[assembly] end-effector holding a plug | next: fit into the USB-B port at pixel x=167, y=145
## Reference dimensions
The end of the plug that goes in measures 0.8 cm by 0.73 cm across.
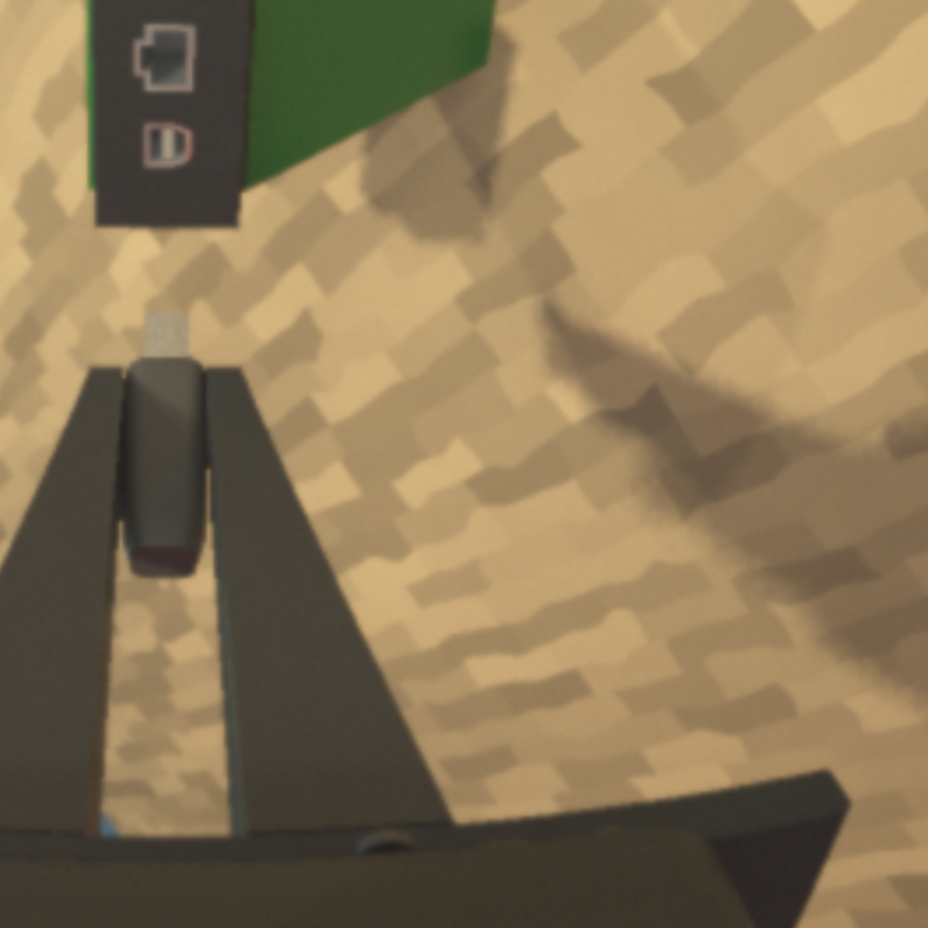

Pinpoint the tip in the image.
[167, 326]
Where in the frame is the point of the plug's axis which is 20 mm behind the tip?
[165, 417]
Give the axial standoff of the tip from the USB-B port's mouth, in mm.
50.4
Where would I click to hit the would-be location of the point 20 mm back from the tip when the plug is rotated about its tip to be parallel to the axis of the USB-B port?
[167, 403]
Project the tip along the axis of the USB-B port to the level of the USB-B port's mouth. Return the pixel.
[167, 178]
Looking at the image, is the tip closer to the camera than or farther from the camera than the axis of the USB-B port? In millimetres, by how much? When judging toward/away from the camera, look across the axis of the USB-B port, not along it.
8.0 mm farther
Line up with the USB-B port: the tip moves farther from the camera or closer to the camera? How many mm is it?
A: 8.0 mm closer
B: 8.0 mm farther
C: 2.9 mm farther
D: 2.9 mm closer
A
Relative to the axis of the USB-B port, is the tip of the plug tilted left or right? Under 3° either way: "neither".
neither
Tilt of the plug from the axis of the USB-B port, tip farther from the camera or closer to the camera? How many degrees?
10° closer
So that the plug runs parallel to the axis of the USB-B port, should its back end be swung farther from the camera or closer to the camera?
closer
